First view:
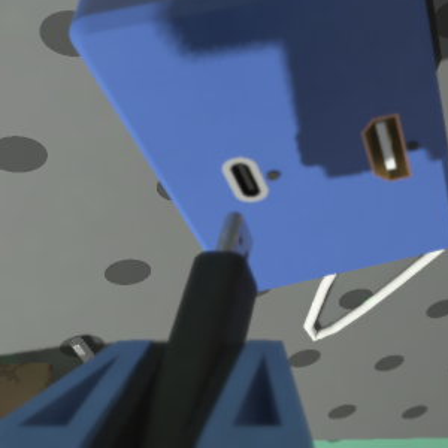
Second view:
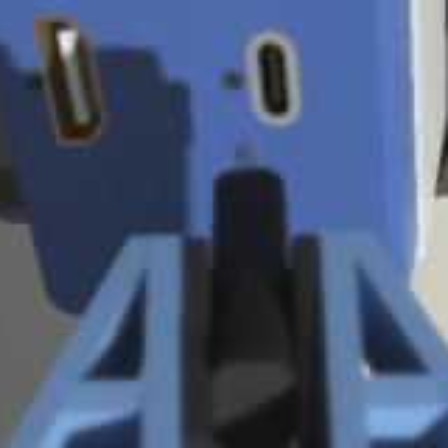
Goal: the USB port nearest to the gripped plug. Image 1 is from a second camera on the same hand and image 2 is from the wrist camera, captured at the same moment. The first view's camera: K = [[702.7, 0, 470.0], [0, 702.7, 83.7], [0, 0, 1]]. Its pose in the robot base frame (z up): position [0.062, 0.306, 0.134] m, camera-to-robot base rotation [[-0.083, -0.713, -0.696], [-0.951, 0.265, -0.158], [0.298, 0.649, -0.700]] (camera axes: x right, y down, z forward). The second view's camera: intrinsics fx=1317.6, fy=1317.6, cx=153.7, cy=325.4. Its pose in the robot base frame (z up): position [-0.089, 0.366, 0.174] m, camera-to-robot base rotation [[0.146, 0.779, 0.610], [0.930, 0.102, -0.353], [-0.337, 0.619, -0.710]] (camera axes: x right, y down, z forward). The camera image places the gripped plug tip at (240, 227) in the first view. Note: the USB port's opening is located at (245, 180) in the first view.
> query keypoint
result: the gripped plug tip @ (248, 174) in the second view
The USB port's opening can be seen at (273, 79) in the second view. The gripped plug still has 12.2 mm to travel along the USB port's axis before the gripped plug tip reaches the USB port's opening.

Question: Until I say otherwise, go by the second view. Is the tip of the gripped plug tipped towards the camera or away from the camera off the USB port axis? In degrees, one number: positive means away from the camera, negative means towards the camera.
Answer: 4

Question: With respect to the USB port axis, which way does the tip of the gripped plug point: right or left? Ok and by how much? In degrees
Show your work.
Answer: Tip at (248, 174)
30 mm back along its center line: (253, 368)
If it were straight, that would be at (179, 369)
The difference has a component of 68.4 px right
At about 12.06 px/mm, that's 68.4 / 12.06 = 5.7 mm
Its rear end leans asin(5.7 / 30) = 11° that way, so its tip points left
So: Left, 11 degrees

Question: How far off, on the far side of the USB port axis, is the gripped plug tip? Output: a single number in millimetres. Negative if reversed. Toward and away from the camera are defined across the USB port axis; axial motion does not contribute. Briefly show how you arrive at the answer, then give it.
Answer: The second view: tip at (248, 174), USB port at (273, 79)
The first view: tip at (240, 227), USB port at (245, 180)
Let g be the gap along the axis, d the offset away from the second view's camera, and s the offset to the right in the second view
s ≈ 0.9 mm
In the second view it looks 9.6 mm out along the axis: 0.51 g + 0.86 d - 0.01 s = 9.6
In the first view it looks 6.7 mm out along the axis: 0.76 g - 0.65 d - 0.05 s = 6.7
Solving: g = 12.2 mm, d = 3.9 mm
So: 3.9

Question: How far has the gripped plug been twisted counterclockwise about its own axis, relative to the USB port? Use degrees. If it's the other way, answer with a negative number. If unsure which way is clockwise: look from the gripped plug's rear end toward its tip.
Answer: -5
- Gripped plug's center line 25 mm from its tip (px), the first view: (189, 408)
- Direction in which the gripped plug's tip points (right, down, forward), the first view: [0.00, -0.70, 0.72]
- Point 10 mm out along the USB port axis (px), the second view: (255, 128)
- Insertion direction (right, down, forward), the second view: [0.24, -0.63, 0.74]
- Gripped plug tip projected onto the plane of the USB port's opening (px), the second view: (270, 113)
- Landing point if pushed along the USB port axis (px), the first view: (242, 163)

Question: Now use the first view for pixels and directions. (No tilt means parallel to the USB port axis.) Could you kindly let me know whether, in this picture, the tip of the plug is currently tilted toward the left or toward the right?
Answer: The tip is tilted toward the right.

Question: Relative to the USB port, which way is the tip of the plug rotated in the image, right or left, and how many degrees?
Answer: Right, 11 degrees
